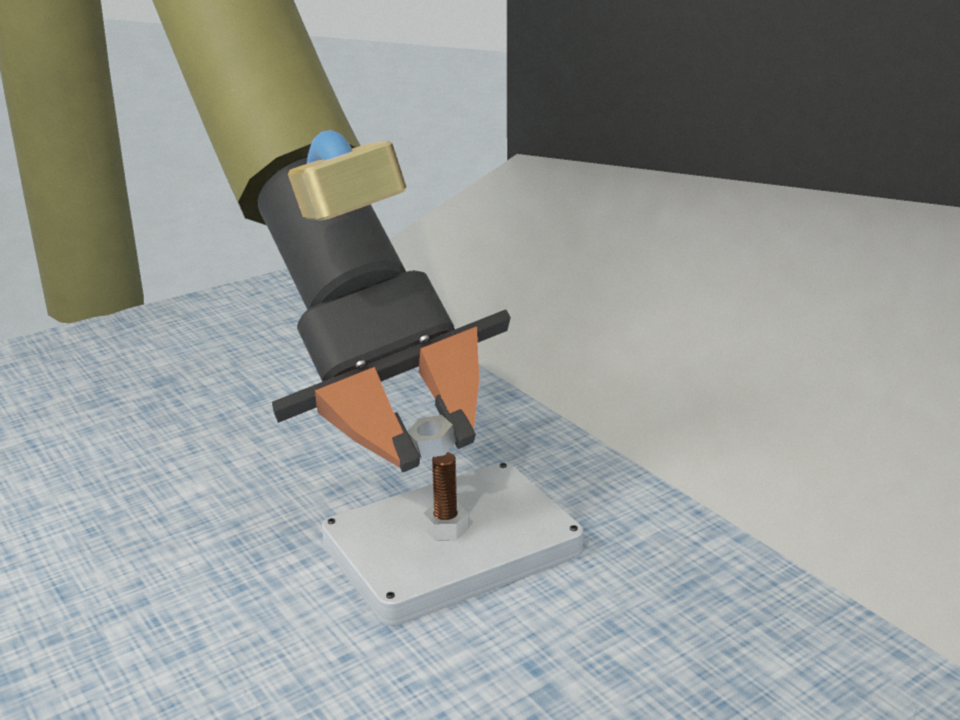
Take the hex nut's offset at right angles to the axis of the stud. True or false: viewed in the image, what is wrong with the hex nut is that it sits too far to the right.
False
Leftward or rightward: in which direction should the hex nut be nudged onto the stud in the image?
Rightward
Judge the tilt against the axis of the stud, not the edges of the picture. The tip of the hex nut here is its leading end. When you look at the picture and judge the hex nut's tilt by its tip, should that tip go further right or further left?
The tip should go further left.
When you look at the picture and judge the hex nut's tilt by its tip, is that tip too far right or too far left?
The tip is too far right.
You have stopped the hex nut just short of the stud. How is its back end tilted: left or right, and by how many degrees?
Left, 10°
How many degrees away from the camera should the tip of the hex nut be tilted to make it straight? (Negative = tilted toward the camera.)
-5°
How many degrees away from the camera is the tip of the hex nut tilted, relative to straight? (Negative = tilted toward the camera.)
5°
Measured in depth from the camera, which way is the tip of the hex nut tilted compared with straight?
Away from the camera
